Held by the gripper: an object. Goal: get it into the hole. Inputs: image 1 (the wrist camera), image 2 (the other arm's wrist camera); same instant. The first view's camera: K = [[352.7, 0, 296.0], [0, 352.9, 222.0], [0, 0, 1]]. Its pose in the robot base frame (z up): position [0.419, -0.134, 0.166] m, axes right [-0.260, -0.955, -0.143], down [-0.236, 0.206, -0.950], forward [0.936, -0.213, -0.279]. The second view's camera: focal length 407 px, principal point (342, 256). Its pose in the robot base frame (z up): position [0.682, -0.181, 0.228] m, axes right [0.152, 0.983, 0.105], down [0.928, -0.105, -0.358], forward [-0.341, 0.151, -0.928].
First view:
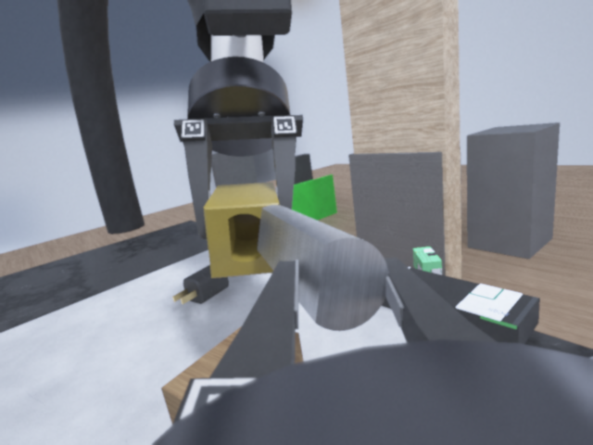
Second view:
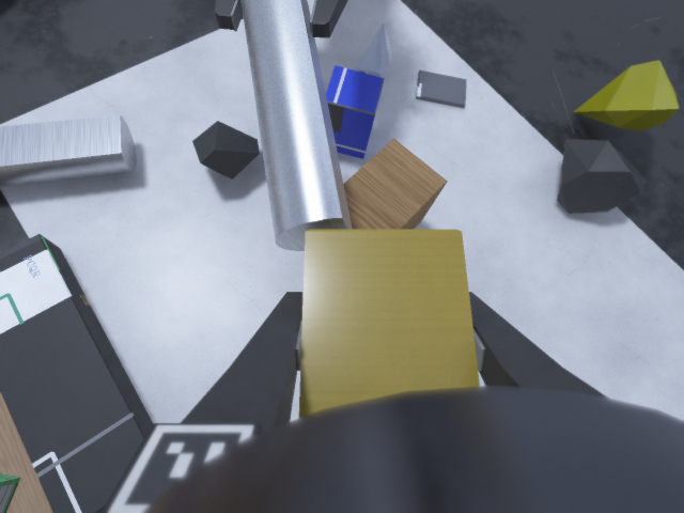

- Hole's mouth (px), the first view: (244, 238)
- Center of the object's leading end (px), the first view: (274, 230)
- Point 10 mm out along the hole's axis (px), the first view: (244, 243)
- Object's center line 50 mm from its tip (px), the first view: (296, 247)
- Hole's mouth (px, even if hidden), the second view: (377, 253)
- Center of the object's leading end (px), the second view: (322, 236)
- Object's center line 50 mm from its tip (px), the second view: (300, 109)
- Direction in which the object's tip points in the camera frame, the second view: [0.18, 0.95, -0.25]
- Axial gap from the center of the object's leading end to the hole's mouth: 4 mm
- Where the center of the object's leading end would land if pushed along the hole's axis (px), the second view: (322, 247)
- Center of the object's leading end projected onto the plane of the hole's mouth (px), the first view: (273, 228)
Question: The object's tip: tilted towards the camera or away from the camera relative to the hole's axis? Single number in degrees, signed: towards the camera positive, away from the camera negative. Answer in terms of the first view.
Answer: -6
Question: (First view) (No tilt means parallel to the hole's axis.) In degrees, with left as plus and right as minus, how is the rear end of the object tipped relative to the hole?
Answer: -10°
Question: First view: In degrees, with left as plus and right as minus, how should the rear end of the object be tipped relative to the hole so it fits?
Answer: +10°
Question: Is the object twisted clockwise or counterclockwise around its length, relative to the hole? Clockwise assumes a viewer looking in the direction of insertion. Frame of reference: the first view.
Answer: Clockwise
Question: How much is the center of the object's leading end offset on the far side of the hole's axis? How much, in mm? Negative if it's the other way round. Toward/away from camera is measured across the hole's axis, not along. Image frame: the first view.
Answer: -6
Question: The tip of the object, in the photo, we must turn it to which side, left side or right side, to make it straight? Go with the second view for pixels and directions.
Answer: left
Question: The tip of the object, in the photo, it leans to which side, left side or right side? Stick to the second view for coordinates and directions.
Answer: right
